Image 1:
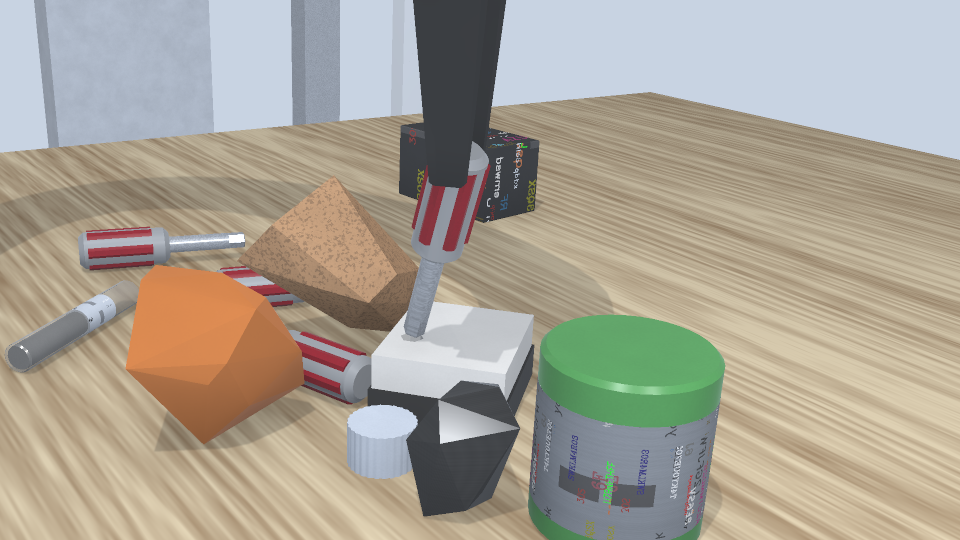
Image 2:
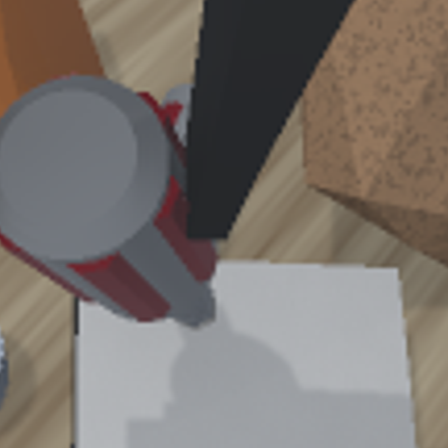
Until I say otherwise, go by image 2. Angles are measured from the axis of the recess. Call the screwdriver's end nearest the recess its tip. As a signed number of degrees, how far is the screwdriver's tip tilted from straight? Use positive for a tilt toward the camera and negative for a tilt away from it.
-18°
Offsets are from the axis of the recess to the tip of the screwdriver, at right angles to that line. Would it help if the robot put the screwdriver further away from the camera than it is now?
Yes
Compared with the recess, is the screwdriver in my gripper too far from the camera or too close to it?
It's too close to the camera.
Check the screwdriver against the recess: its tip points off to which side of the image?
Right
